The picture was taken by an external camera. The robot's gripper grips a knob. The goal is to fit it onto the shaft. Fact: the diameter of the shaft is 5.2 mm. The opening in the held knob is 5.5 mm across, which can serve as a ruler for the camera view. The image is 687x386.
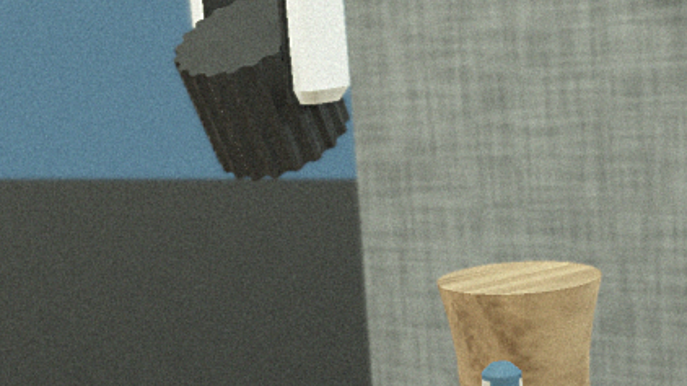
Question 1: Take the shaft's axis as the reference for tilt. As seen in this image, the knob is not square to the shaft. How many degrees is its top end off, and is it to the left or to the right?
13.8 degrees, to the left
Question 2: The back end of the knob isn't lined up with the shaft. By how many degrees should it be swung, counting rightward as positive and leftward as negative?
+13.8°
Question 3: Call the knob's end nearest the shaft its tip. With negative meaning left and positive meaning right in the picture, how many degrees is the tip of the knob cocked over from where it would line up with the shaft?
13.8°
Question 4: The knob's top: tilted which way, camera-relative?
Toward the camera.
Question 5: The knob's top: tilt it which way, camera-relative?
Away from the camera.
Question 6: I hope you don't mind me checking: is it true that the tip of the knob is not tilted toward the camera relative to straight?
Yes
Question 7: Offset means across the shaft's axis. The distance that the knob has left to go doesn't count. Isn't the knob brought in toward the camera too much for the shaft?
No
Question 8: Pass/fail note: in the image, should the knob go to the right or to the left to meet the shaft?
To the right
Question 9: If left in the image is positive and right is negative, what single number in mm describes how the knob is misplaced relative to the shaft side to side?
+28 mm
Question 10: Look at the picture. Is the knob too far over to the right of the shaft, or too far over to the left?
left
